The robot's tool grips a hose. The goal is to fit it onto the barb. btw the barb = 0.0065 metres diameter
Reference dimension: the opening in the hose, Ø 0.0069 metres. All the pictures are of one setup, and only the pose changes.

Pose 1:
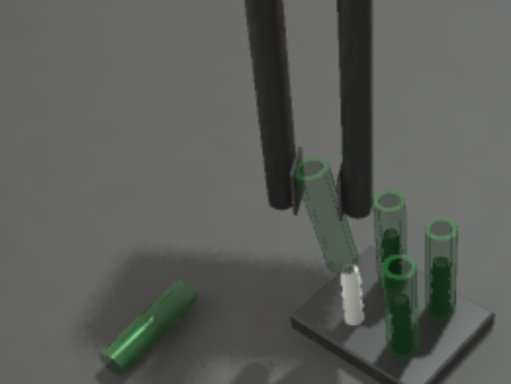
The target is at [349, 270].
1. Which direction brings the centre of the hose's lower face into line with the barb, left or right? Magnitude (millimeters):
1.7 mm right
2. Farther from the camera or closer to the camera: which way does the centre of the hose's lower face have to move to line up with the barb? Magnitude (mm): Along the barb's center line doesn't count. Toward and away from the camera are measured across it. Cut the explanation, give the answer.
0.6 mm closer
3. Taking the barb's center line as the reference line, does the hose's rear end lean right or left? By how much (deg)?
10 degrees left
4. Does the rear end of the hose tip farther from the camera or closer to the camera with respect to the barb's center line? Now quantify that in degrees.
2 degrees farther

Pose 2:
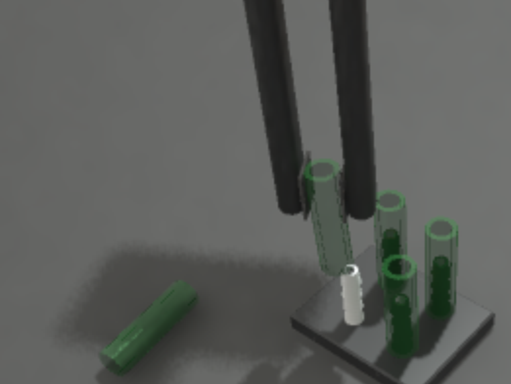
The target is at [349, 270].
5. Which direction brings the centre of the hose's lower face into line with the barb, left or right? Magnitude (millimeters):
3.7 mm right
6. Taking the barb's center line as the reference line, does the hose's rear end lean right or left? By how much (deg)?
2 degrees left
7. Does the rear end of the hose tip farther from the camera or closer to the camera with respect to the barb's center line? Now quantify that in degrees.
2 degrees farther

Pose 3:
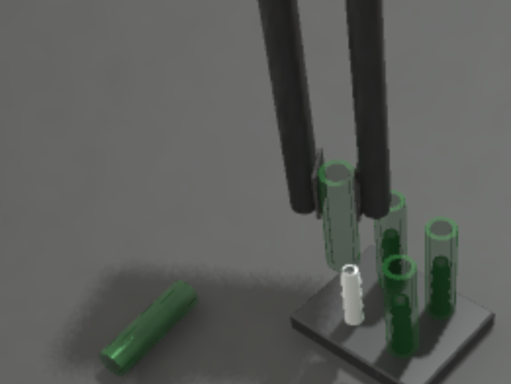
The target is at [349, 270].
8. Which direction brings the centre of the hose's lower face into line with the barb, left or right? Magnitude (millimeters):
1.6 mm right
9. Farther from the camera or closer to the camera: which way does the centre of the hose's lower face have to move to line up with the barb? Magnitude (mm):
1.4 mm farther
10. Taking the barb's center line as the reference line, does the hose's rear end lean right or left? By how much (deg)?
1 degree right
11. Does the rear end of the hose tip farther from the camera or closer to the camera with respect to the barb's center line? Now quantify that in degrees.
5 degrees closer

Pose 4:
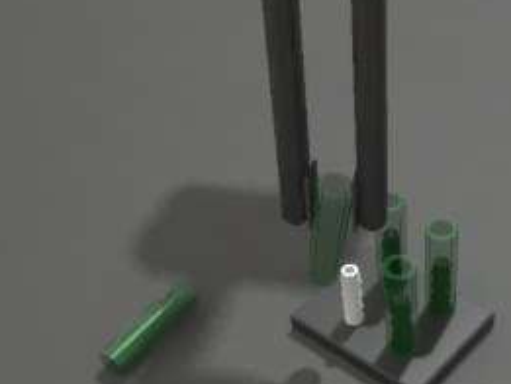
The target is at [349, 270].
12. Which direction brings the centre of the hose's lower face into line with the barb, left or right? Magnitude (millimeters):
8.1 mm right
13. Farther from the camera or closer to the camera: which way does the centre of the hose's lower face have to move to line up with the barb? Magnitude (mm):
4.6 mm farther
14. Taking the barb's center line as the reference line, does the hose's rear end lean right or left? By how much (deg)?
10 degrees right
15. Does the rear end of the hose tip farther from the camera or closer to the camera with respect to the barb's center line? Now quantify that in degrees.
3 degrees closer
